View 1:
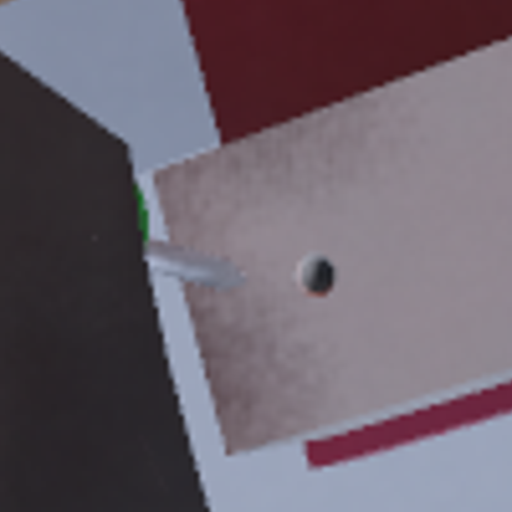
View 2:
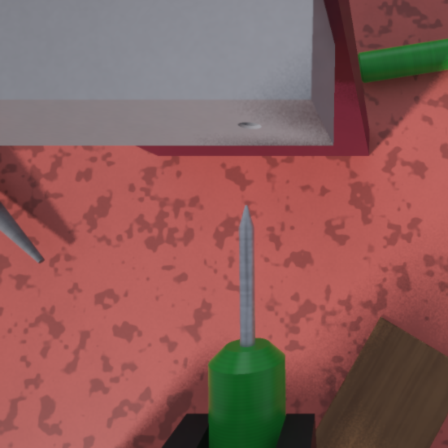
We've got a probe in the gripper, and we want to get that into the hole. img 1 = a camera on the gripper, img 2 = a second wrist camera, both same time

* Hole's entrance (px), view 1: (315, 275)
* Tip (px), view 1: (245, 280)
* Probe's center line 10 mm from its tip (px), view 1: (167, 259)
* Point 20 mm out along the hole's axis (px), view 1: (178, 281)
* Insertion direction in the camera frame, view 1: [0.56, 0.13, 0.82]
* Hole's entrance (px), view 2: (249, 125)
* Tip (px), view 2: (246, 205)
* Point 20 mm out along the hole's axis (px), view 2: (243, 275)
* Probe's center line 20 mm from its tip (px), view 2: (247, 355)
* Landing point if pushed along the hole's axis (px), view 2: (249, 125)
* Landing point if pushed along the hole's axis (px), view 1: (315, 277)
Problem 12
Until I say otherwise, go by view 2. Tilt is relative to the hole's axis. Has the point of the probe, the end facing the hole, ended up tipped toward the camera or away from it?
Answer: Toward the camera
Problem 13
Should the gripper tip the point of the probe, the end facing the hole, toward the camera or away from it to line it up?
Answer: Away from it
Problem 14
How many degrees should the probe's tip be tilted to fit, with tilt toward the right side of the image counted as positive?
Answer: 3°
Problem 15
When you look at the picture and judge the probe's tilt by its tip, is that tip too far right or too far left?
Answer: The tip is too far left.
